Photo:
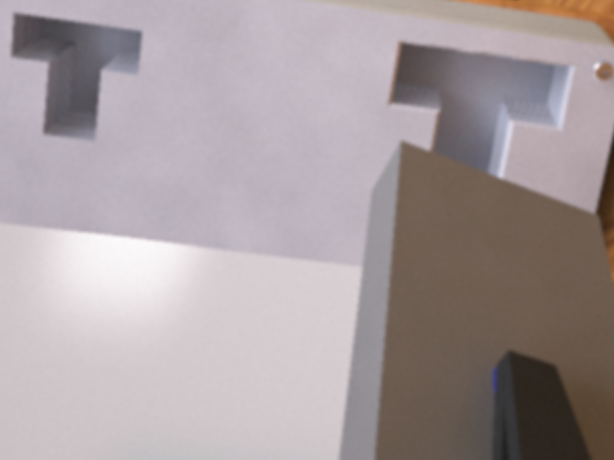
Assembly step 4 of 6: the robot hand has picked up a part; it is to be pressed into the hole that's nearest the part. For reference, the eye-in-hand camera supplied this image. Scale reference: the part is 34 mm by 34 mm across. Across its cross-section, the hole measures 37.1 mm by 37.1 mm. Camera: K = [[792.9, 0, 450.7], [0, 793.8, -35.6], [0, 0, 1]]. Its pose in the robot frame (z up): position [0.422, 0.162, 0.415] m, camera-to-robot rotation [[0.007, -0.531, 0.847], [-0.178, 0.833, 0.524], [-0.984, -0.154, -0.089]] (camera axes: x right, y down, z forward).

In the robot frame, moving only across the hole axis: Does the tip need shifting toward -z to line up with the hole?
Yes
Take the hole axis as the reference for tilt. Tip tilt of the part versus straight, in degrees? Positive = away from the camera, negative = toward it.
-15°
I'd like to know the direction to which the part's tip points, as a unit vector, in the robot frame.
[1.00, 0.08, -0.01]
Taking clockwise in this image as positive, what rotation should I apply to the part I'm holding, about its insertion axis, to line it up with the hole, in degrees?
-16°
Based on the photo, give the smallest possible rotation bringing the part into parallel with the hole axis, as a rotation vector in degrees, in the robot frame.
[0, 0, 16]
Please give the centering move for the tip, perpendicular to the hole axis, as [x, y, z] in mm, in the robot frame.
[0.0, 0.1, -7.0]
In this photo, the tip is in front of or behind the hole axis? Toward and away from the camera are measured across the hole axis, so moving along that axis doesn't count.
In front
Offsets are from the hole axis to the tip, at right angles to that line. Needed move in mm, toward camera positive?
-2.2 mm
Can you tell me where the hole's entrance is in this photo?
x=472, y=135
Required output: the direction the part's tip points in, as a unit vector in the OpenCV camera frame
[0.00, -0.46, 0.89]
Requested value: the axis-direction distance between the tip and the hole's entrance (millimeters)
46.9 mm
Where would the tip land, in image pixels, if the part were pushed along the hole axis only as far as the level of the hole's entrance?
x=440, y=130
